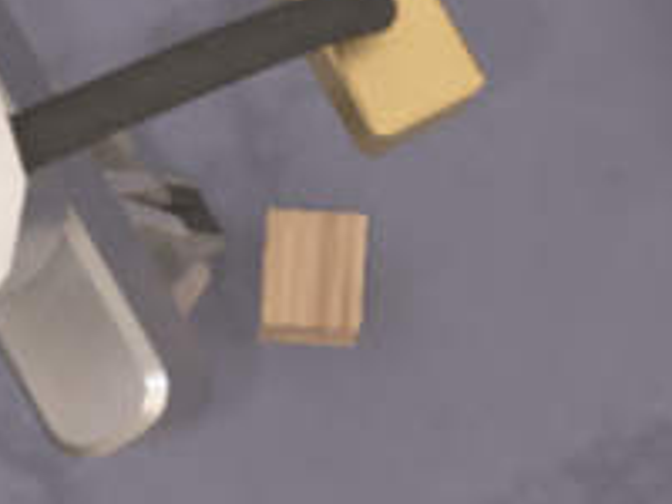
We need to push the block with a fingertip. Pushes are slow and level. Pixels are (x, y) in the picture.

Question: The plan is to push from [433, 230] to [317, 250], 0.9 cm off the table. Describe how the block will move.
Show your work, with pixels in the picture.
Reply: In the picture, it goes mostly left.
The center of mass is at [311, 279]. Projected to the push's height, it's at [310, 283].
The push's line passes above the center of mass.
Pushing left, above the center of mass, turns it counterclockwise.
Answer: It slides, and turns counterclockwise by about 50° (seen from above).
